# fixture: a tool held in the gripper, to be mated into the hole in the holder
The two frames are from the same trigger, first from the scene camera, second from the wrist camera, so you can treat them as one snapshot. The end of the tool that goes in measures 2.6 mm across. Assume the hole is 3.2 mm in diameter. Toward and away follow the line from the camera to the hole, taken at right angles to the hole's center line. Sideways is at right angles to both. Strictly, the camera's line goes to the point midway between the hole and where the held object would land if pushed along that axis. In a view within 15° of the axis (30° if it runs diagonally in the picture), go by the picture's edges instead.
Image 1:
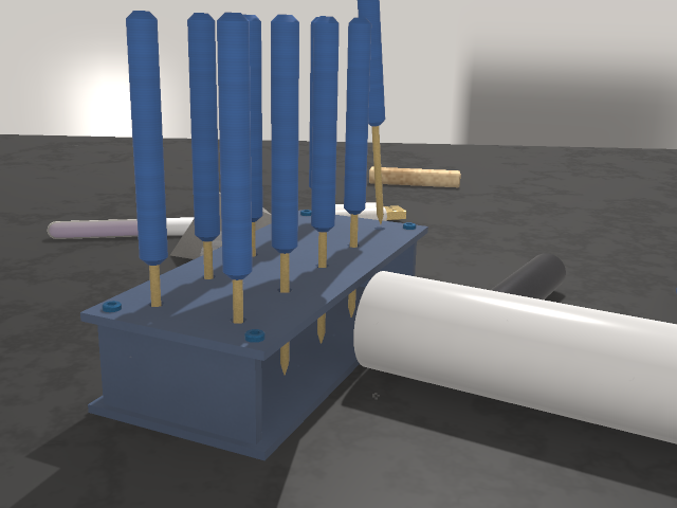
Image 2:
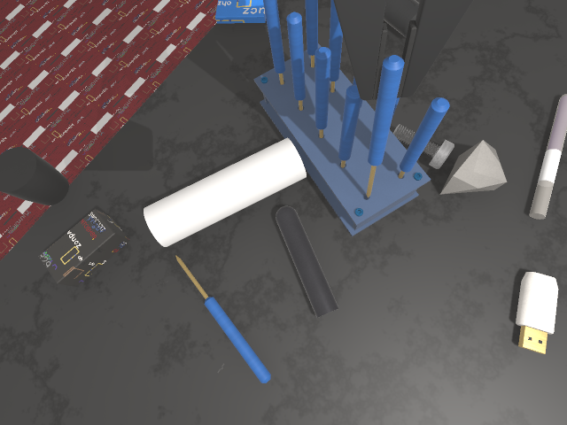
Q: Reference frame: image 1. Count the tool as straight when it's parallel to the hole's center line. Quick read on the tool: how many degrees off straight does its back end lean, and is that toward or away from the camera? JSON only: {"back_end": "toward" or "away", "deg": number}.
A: {"back_end": "toward", "deg": 7}
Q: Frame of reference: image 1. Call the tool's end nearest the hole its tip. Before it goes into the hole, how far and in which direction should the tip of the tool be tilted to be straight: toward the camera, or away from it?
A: 7° toward the camera
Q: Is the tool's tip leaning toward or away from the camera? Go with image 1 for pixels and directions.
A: It's leaning away from the camera.
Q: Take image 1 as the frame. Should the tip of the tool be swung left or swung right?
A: It should be swung left.
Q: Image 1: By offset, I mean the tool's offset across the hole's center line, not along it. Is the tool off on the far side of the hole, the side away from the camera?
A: Yes
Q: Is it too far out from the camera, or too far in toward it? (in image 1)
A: Too far out from the camera, 1 mm.
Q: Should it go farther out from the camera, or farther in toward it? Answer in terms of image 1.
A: Farther in toward the camera, 1 mm.
